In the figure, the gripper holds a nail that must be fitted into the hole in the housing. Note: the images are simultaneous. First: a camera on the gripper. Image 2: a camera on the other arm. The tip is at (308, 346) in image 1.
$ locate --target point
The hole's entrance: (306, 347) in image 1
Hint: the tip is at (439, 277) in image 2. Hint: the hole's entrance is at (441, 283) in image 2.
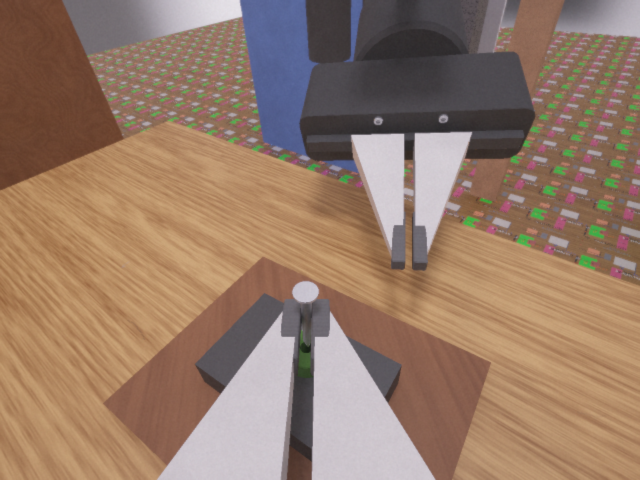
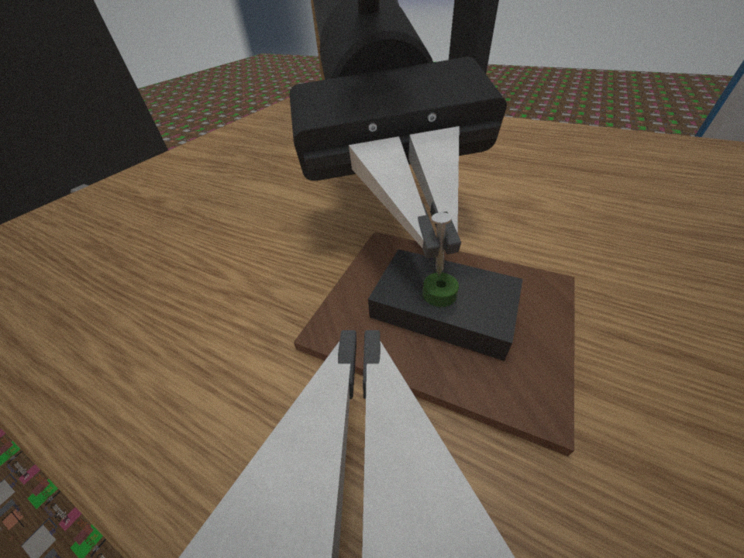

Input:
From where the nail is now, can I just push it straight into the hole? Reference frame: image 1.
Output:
No. Swing the nail's rear end 2.6° left and 3.5° farther from the camera, pivoting on its tip. Move the nail 0.6 mm left and 1.8 mm farther from the camera. Then slide it straight in.
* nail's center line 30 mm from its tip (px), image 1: (306, 301)
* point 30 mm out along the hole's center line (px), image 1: (300, 299)
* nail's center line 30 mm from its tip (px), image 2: (441, 227)
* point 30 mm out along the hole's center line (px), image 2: (448, 236)
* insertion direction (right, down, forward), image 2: [0.05, 0.72, 0.70]
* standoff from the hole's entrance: 3.4 mm
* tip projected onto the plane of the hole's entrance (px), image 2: (438, 281)
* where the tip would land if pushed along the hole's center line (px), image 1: (308, 350)

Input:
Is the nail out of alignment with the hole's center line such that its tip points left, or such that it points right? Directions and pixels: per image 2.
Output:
right
